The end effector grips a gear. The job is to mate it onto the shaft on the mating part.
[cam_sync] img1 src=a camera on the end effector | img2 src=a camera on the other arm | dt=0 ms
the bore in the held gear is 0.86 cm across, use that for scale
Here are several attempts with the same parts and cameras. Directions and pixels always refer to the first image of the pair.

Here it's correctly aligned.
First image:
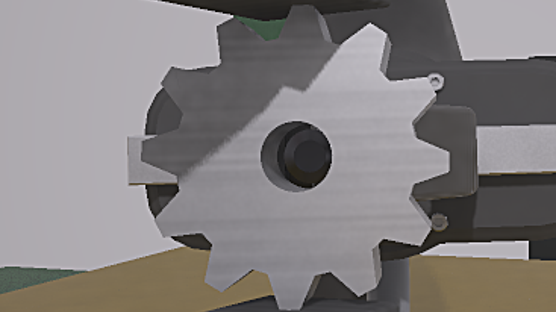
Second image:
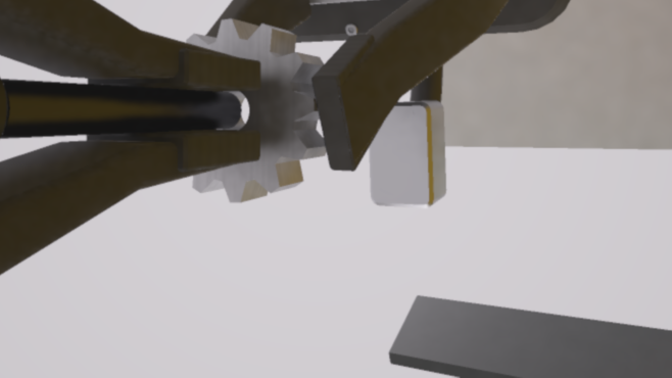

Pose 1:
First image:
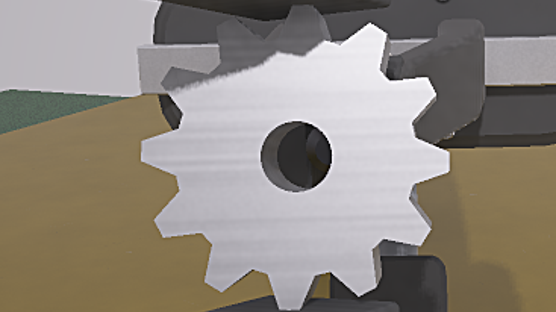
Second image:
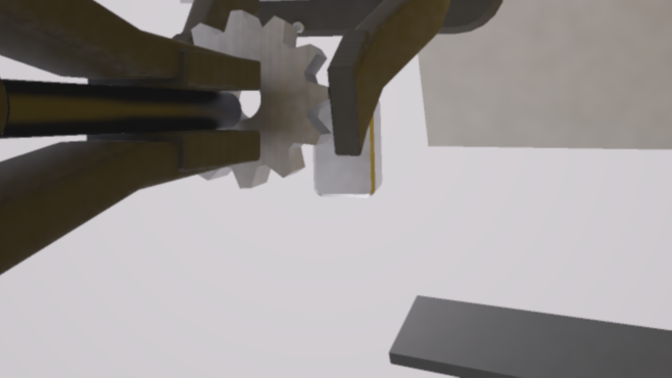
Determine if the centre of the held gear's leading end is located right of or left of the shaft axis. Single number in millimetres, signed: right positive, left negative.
-2.4
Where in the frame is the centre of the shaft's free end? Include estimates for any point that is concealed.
x=330, y=150

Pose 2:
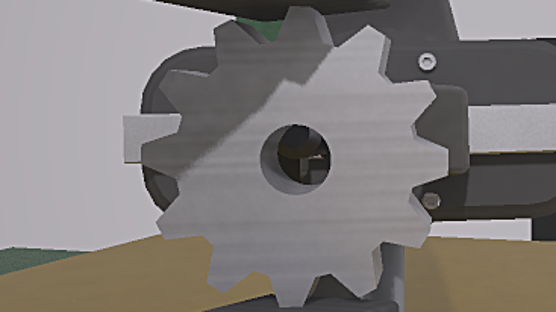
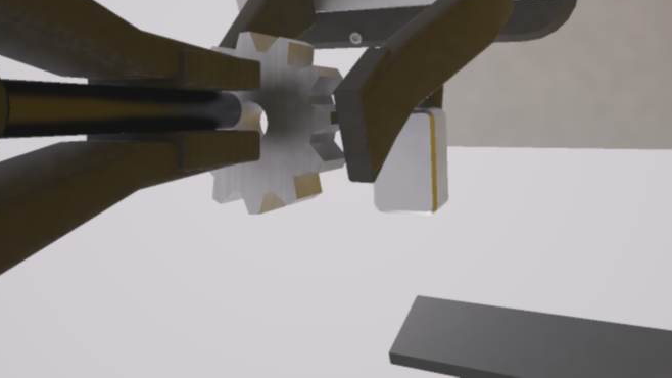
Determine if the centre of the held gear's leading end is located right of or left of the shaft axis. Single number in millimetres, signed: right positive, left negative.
2.6
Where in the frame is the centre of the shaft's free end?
x=293, y=132
